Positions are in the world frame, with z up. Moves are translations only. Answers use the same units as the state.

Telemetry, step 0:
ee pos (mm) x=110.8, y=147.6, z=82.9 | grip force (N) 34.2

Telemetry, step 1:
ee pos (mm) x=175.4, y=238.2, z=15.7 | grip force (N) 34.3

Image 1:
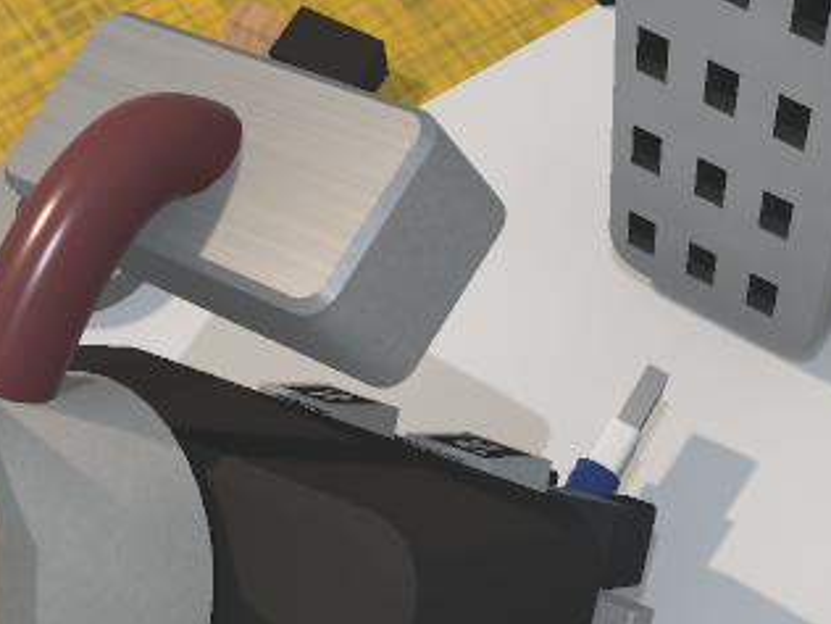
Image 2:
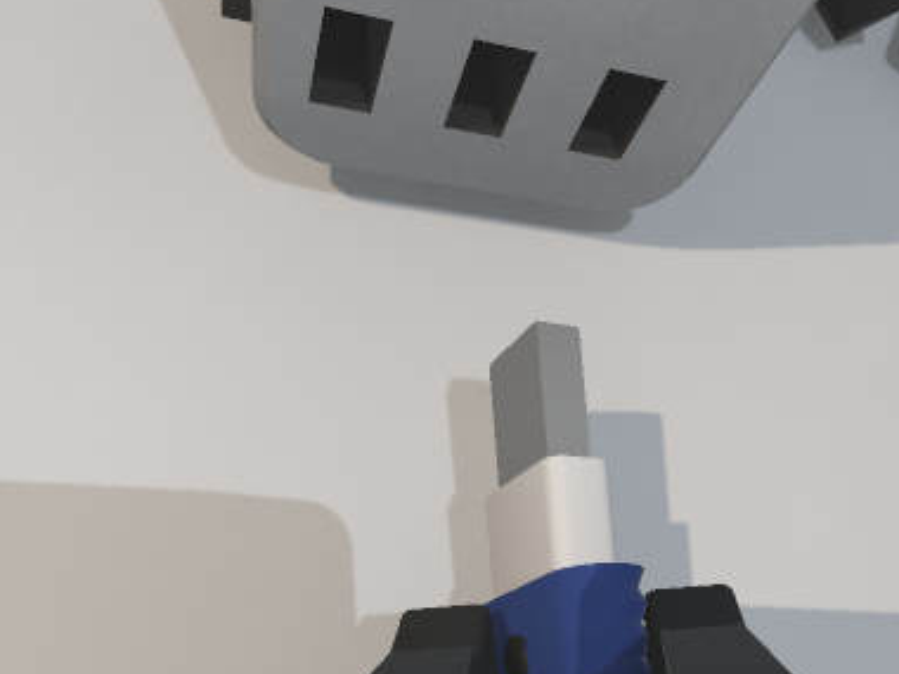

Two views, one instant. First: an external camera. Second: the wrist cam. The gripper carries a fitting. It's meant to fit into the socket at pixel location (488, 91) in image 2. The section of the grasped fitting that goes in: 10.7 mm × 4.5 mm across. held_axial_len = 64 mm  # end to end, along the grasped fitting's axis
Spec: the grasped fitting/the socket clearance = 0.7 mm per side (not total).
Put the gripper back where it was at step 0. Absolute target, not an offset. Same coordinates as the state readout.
x=110.8, y=147.6, z=82.9
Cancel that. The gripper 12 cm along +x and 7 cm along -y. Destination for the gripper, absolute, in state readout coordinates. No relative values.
x=295.4, y=168.2, z=15.7
